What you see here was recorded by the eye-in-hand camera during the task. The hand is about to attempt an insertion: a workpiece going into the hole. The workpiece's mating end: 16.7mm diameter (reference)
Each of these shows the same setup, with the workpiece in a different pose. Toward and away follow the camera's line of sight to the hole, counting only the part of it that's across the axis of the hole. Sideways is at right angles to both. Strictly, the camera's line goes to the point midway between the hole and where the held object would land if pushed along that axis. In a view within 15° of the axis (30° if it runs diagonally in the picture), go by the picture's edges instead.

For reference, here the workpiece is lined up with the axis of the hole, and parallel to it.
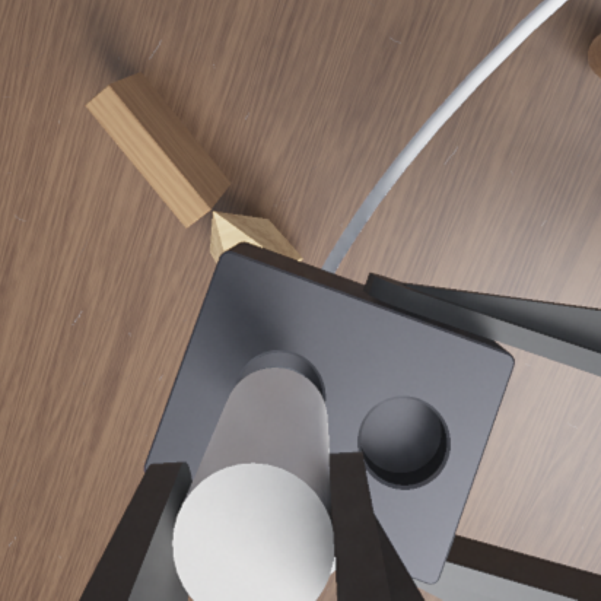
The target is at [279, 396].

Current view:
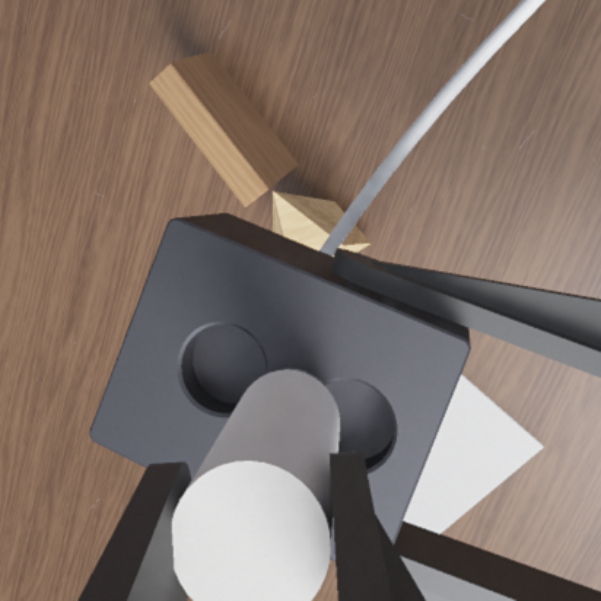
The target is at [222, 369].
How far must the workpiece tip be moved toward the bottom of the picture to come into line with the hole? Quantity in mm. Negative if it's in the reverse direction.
-7
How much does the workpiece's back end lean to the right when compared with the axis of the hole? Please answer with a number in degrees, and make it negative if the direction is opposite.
7
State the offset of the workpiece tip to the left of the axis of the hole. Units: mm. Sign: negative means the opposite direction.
-14
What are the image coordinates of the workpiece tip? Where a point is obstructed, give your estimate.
[291, 411]
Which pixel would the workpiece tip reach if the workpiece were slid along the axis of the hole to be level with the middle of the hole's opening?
[292, 409]

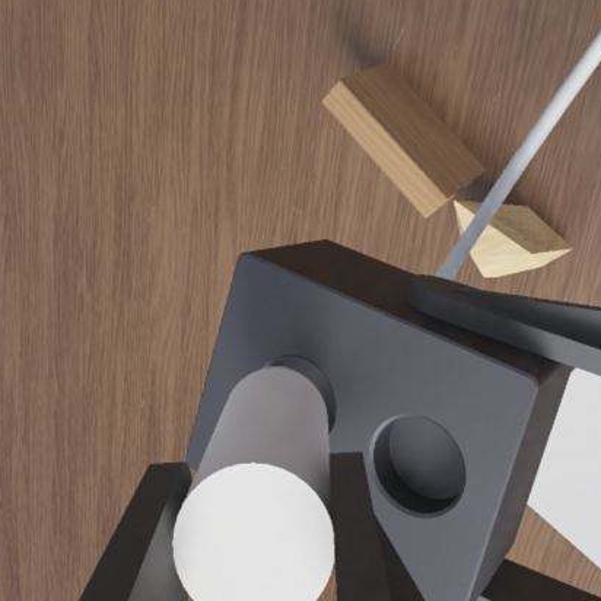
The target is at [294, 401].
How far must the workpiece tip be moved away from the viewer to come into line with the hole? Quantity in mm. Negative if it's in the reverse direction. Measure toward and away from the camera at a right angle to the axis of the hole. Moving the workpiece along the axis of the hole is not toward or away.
0
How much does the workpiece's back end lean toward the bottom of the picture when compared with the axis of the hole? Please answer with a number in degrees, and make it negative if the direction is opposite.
12
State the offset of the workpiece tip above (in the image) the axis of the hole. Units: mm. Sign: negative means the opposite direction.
0
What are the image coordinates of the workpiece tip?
[277, 408]
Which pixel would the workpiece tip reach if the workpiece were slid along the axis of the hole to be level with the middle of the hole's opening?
[292, 400]

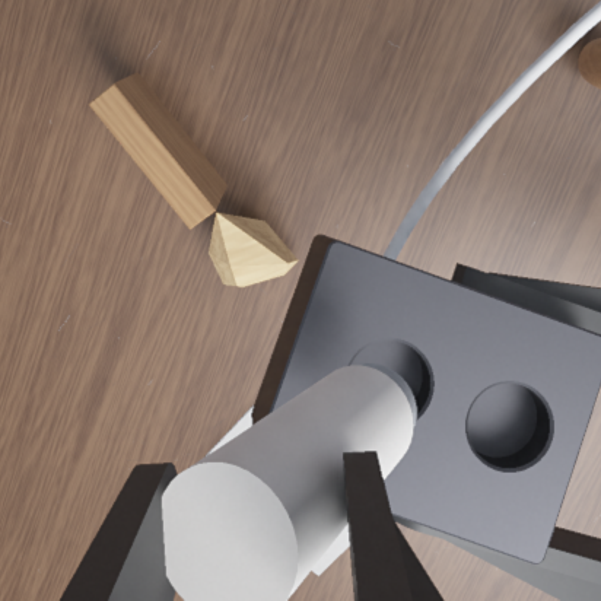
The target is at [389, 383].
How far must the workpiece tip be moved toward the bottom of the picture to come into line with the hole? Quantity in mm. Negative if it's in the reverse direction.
-1
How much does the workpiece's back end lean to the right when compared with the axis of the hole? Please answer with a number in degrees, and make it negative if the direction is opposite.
-26
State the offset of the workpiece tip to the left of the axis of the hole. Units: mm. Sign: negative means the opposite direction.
6
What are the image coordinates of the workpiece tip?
[374, 406]
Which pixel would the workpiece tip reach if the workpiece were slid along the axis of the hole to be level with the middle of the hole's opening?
[362, 388]
